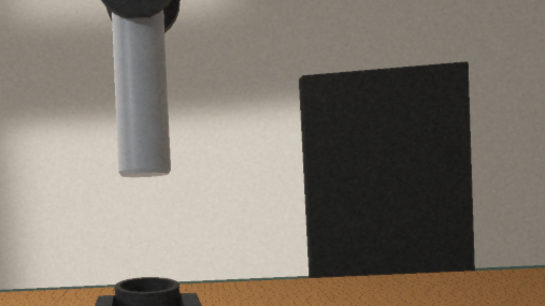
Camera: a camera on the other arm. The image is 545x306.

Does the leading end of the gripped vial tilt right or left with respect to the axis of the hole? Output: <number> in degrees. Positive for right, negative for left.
1.0
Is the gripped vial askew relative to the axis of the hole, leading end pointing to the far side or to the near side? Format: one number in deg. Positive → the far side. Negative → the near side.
-6.7
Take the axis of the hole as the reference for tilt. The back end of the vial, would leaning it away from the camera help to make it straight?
No
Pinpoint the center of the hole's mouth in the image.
(147, 284)
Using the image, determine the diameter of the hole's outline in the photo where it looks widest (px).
54 px
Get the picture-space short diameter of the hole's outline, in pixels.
14 px
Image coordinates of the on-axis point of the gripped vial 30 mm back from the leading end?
(139, 53)
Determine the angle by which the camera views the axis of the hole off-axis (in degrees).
75.7°
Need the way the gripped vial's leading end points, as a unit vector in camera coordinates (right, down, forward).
[0.05, 1.00, -0.06]
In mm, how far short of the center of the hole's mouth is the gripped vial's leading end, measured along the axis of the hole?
27 mm
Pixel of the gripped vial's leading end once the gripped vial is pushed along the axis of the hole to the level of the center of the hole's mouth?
(147, 284)
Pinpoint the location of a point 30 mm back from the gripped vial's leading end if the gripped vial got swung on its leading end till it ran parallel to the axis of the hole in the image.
(141, 48)
